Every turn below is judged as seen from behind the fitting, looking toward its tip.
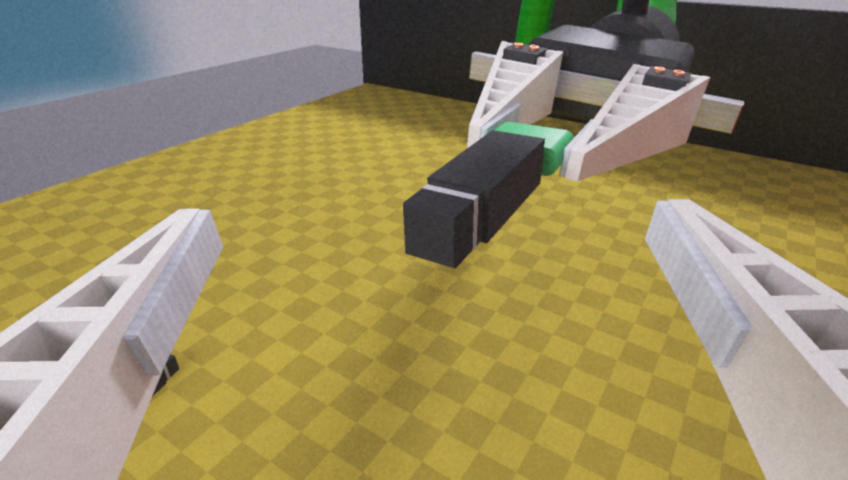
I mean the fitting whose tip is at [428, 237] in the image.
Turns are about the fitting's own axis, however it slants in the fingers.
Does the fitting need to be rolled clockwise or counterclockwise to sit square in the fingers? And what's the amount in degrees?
5.0 deg counterclockwise
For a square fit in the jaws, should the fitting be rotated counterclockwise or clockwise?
counterclockwise
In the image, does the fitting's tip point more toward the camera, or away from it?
toward
